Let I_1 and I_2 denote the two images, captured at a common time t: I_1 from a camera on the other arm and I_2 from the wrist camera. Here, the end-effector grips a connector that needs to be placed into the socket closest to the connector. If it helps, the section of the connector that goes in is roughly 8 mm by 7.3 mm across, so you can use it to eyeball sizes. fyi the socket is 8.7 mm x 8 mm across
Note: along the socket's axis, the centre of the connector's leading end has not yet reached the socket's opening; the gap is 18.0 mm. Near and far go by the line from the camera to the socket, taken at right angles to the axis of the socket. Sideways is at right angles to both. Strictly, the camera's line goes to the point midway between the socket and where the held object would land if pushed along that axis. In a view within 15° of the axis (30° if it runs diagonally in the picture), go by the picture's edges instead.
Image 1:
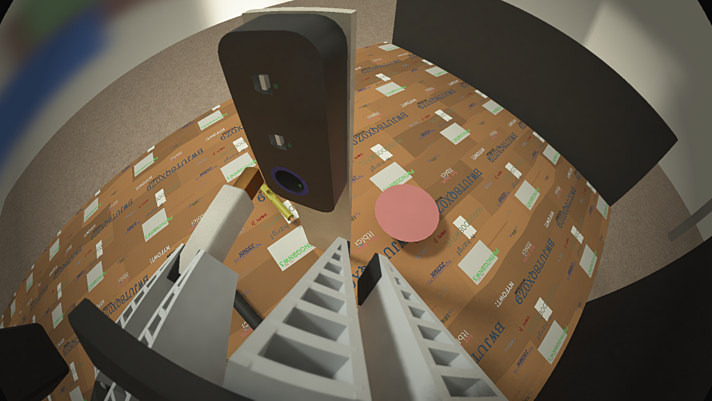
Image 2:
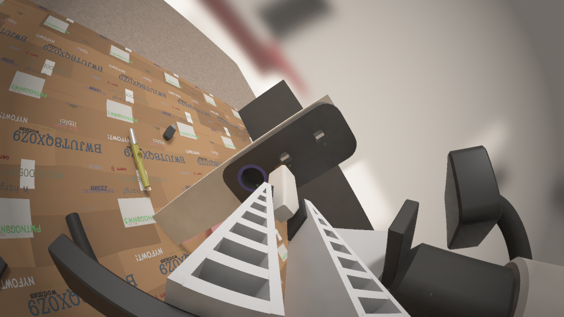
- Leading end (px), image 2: [281, 168]
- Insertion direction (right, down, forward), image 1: [0.35, -0.80, 0.49]
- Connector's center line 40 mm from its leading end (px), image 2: [282, 202]

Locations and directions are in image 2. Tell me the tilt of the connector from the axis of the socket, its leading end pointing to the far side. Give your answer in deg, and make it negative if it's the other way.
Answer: 0
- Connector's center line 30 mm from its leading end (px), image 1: [215, 233]
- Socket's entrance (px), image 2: [284, 158]
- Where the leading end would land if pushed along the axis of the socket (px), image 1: [277, 143]

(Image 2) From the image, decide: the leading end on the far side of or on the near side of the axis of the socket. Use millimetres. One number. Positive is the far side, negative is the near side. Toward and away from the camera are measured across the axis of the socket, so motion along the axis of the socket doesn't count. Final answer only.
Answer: 0.6

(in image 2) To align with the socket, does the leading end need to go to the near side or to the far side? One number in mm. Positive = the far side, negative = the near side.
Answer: -0.6
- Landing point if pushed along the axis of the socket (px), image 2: [283, 158]
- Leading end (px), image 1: [254, 173]
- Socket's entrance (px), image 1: [277, 141]
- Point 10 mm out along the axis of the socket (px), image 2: [284, 163]

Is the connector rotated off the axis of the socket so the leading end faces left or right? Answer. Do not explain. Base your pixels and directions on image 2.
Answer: Left

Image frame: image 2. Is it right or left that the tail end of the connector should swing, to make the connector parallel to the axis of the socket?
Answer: Left
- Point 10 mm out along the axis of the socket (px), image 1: [264, 157]
